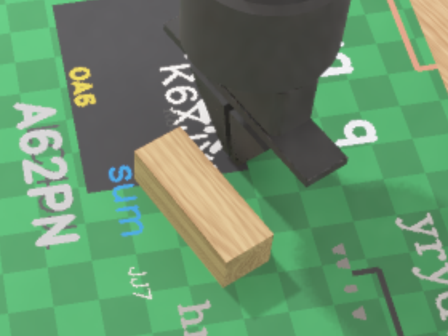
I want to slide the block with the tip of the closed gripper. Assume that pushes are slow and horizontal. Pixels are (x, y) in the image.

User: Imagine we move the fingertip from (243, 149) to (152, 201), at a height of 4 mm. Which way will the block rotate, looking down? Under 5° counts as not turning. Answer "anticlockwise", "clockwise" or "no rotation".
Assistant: anticlockwise
